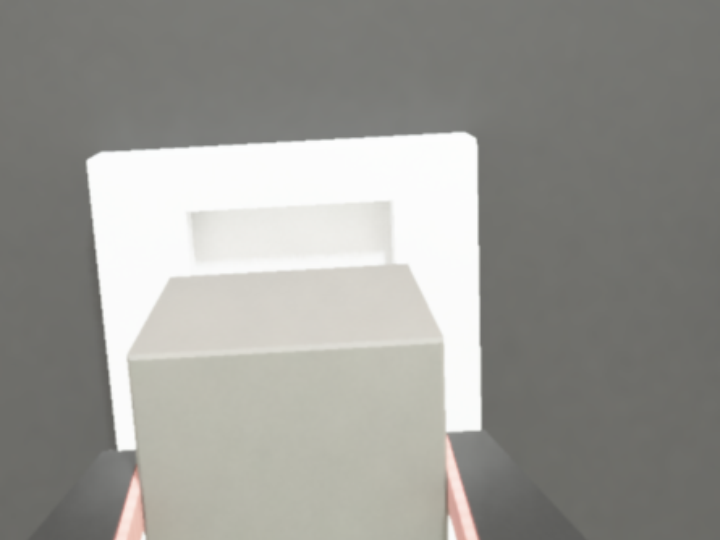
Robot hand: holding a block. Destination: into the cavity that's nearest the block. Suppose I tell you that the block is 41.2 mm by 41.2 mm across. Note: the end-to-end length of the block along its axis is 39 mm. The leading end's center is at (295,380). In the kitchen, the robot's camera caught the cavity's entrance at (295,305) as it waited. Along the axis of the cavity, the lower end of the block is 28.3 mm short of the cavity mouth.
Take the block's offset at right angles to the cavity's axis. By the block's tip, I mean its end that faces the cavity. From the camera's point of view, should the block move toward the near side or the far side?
Toward the near side.
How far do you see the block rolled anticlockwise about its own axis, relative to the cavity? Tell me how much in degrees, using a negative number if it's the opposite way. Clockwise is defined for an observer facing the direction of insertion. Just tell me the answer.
0
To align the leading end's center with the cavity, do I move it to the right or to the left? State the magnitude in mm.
Left, 0.3 mm
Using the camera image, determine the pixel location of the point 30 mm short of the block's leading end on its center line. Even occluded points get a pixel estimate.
(294,462)
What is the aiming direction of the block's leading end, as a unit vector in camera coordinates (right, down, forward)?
[-0.02, -0.20, 0.98]
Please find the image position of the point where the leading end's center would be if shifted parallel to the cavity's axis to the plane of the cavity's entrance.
(296,327)
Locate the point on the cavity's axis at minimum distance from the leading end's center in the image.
(294,354)
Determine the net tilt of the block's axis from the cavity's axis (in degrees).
0°
